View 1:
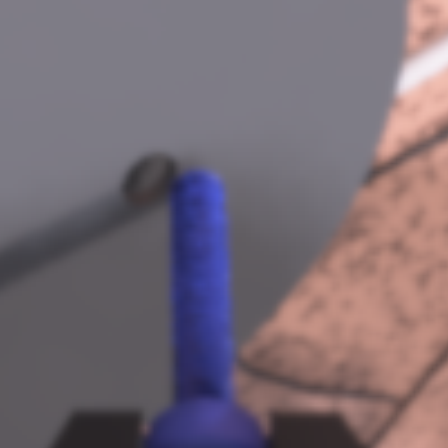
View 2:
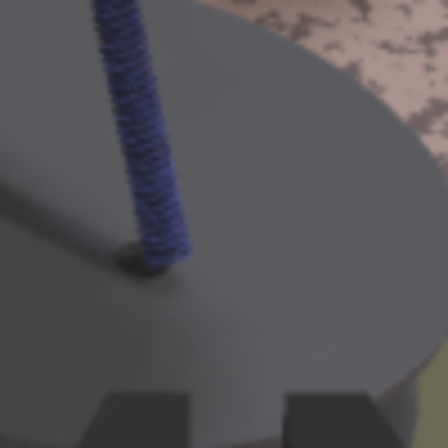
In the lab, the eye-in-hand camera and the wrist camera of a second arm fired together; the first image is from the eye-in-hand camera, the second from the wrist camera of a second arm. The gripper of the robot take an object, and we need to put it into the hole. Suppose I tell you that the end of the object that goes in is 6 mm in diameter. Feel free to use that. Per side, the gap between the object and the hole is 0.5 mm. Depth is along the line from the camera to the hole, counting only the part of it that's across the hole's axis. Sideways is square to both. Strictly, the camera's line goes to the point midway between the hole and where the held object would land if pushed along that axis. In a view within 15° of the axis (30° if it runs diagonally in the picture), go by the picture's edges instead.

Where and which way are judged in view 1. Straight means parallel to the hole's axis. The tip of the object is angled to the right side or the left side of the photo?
It is angled to the right side.
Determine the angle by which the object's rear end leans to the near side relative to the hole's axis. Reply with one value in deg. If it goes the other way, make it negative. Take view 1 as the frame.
16
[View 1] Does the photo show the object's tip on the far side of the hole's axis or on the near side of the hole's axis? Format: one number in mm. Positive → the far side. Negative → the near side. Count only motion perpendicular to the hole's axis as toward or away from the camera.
2.7
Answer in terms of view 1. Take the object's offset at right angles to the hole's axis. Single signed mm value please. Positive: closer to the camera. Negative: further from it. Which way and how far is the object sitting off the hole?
-2.7
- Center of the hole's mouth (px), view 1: (149,179)
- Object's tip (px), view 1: (197,189)
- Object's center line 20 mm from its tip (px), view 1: (201,317)
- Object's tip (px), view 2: (168,257)
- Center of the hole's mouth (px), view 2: (142,259)
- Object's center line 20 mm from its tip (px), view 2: (134,94)
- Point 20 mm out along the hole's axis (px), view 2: (171,121)
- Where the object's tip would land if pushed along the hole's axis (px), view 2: (163,279)
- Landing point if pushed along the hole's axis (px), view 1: (182,172)
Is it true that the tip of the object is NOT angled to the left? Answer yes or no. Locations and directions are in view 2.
yes
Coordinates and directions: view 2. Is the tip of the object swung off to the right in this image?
Yes.
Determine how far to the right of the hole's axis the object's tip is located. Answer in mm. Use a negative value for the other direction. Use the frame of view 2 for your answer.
3.0
